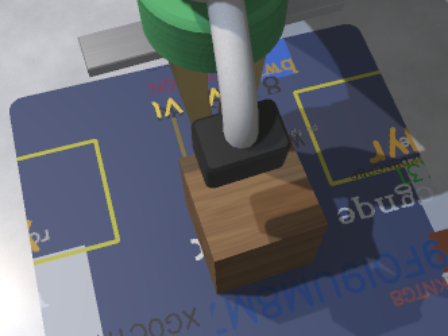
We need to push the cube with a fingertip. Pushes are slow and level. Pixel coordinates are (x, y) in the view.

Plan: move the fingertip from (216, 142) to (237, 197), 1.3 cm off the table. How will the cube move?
It slides along with almost no turn.
